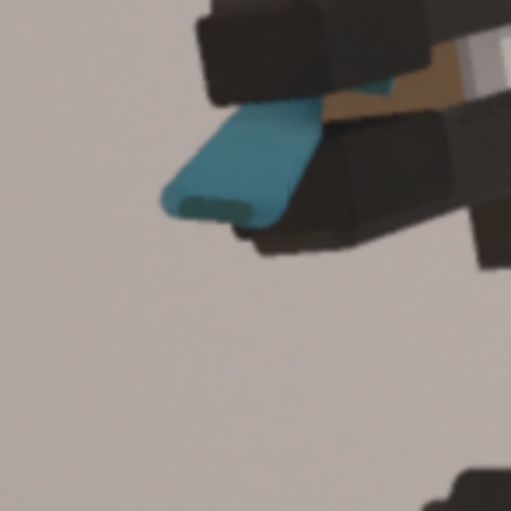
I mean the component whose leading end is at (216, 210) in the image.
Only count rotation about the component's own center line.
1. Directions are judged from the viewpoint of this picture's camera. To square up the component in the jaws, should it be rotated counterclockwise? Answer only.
yes
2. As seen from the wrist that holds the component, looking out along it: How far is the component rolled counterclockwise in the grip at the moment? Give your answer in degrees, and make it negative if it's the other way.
17
